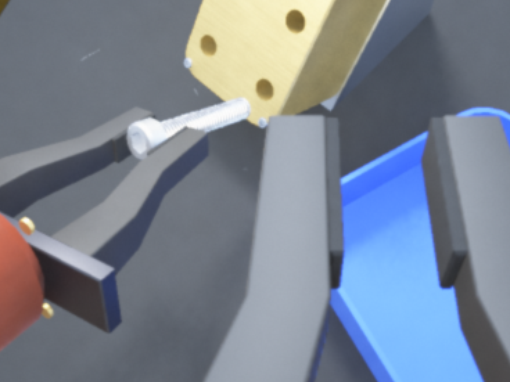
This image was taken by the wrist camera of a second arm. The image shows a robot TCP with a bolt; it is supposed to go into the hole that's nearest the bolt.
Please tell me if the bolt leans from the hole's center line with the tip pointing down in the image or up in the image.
Down

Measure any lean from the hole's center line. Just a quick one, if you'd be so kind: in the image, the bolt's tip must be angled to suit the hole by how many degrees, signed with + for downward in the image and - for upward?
-2°

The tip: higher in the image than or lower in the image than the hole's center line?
Lower

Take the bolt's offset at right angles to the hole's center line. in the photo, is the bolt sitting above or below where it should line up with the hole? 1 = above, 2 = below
2

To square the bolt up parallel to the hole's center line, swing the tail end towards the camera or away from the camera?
Towards

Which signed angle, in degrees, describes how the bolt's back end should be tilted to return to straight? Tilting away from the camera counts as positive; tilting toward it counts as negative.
-3°

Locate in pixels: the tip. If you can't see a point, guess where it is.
(242, 108)

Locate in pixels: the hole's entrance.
(264, 89)

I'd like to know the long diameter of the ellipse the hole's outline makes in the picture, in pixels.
23

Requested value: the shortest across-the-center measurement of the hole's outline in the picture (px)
18

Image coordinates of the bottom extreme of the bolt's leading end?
(246, 117)

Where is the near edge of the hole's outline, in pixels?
(273, 86)

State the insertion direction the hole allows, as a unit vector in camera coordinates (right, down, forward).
[0.54, -0.27, 0.80]

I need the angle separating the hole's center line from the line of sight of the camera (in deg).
39

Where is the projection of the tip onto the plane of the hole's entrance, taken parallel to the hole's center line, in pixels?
(263, 99)

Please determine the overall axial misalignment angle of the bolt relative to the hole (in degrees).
3
